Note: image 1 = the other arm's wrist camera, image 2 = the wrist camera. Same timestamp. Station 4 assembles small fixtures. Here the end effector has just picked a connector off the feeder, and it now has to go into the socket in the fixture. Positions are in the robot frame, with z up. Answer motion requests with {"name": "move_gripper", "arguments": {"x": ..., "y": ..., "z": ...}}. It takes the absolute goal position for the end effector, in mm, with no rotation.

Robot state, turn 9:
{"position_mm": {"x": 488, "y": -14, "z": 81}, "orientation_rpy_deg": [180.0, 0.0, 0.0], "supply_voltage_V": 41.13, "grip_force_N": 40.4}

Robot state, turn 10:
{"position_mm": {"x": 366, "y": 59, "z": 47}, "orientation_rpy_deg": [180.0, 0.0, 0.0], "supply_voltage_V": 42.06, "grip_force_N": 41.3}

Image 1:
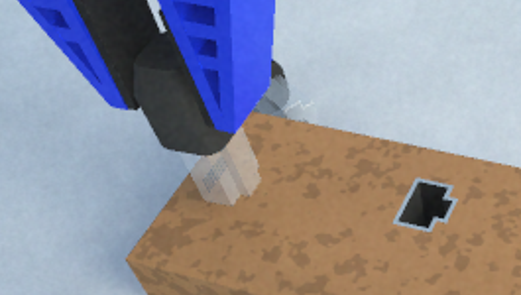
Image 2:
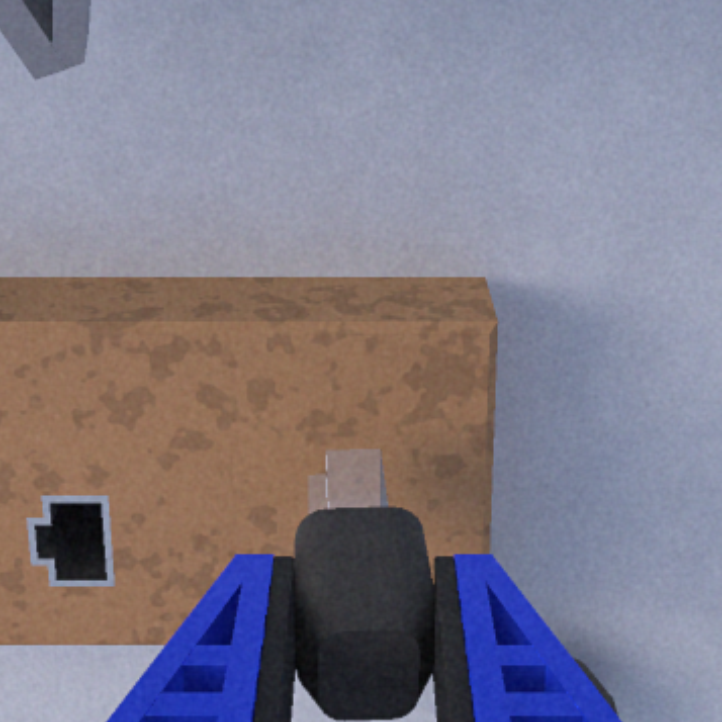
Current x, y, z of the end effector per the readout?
{"x": 366, "y": 59, "z": 47}

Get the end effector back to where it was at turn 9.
{"name": "move_gripper", "arguments": {"x": 488, "y": -14, "z": 81}}

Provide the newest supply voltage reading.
42.06 V
